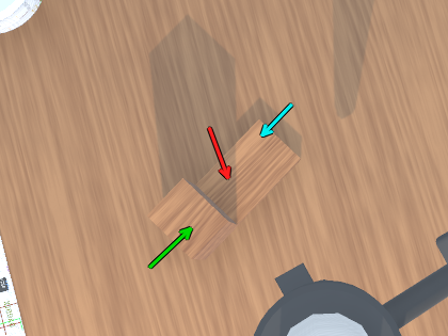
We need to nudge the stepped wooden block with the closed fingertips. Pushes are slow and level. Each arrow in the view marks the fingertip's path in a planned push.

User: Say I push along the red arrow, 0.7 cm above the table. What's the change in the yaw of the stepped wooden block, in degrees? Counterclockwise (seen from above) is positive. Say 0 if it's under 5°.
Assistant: -18
